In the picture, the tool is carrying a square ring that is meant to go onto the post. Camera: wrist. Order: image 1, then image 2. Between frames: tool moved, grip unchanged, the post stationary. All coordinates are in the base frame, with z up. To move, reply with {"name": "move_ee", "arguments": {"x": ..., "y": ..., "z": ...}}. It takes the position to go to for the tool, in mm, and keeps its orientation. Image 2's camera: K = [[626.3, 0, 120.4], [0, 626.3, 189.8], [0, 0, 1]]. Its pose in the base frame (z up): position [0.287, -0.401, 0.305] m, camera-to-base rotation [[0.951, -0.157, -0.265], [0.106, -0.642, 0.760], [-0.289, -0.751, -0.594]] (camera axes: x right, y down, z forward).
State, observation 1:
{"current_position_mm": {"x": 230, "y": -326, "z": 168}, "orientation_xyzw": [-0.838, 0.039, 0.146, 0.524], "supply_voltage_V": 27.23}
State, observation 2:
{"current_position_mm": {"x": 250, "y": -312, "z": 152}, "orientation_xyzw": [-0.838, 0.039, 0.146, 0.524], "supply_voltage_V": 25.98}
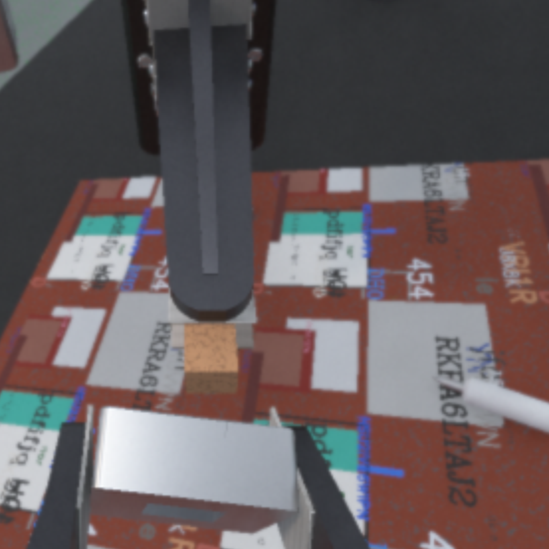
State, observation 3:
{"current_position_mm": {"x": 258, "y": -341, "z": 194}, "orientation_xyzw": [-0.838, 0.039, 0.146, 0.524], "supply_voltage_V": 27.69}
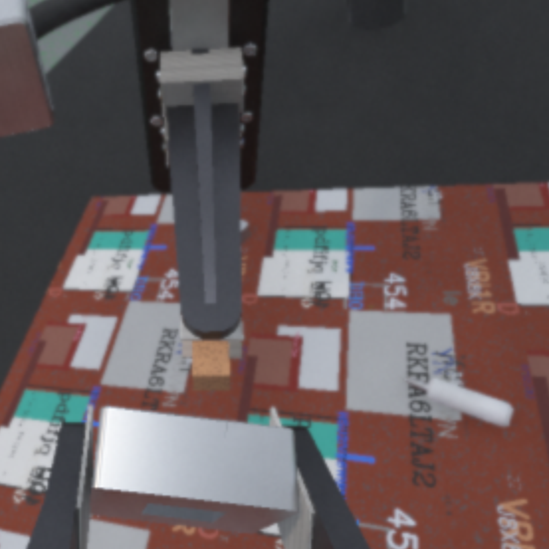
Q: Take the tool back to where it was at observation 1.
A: {"name": "move_ee", "arguments": {"x": 230, "y": -326, "z": 168}}
